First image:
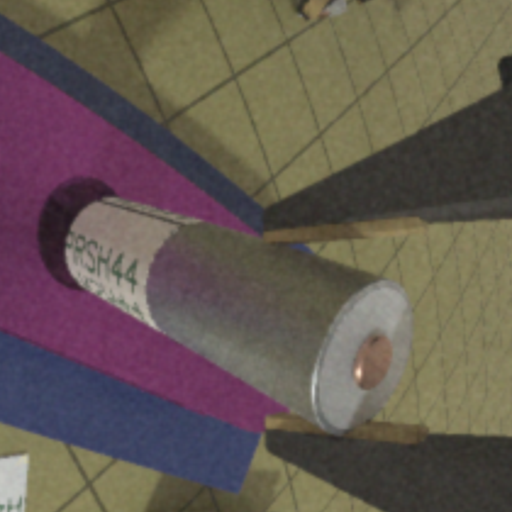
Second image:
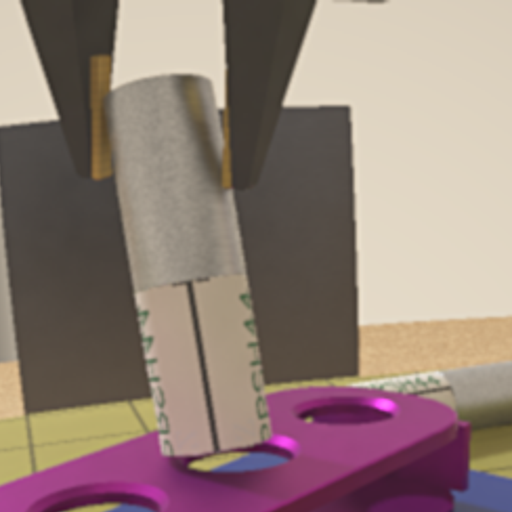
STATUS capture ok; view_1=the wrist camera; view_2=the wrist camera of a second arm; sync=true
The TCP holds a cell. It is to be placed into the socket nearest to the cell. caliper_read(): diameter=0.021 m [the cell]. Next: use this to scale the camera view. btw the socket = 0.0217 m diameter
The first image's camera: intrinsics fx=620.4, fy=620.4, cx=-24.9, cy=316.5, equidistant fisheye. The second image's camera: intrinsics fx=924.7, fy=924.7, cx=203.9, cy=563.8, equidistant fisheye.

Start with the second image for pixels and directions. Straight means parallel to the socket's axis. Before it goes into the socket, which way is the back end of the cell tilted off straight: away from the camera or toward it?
The back end is tilted 11° away from the camera.
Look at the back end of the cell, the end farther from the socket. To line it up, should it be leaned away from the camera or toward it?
Toward it
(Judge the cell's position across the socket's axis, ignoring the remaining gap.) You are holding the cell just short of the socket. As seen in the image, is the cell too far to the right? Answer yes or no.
No
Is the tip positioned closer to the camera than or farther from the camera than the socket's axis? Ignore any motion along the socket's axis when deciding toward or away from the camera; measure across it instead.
Closer
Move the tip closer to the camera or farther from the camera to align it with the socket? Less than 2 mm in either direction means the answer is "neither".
Farther
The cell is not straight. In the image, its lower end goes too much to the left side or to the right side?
right
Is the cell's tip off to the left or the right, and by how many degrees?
The right, 6°
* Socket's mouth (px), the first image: x=85, y=233
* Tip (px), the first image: x=109, y=245
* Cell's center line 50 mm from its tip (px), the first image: x=268, y=313
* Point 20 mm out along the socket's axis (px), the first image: x=148, y=236
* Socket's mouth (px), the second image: x=238, y=450
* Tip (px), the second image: x=217, y=446
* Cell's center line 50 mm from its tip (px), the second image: x=174, y=188
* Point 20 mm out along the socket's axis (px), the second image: x=232, y=350
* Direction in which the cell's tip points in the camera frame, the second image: [0.16, 0.96, 0.22]
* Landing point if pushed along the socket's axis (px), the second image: x=218, y=457
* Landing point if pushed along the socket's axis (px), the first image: x=102, y=245
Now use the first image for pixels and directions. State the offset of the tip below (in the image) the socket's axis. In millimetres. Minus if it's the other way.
2.4
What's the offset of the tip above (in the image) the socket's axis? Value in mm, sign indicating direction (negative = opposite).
-2.4
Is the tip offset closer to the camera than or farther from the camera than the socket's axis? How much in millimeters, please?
Farther, 4.8 mm
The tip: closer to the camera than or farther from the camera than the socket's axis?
Farther
